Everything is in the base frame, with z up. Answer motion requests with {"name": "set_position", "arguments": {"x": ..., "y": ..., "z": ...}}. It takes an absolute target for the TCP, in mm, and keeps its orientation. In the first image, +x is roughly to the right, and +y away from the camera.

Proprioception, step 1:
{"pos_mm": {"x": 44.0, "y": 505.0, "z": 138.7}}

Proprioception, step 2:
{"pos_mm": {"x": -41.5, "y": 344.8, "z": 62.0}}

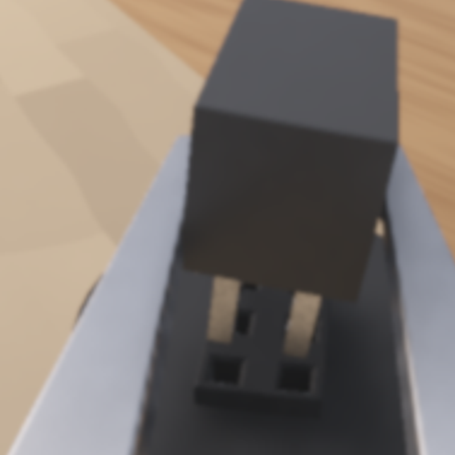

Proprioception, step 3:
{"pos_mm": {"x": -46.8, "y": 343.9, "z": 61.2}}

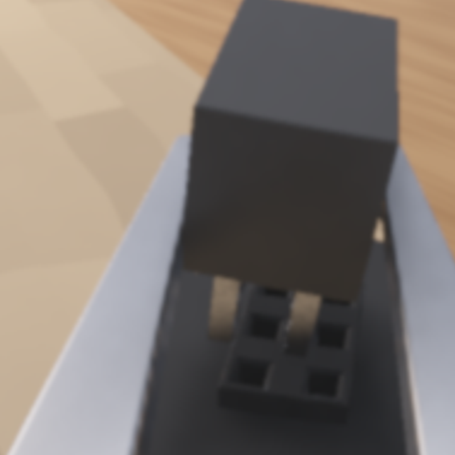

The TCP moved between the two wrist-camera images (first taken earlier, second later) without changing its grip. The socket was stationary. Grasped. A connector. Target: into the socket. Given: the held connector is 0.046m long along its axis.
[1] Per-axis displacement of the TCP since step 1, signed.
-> {"x": -90.8, "y": -161.1, "z": -77.5}
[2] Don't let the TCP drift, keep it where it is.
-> {"name": "set_position", "arguments": {"x": -46.8, "y": 343.9, "z": 61.2}}
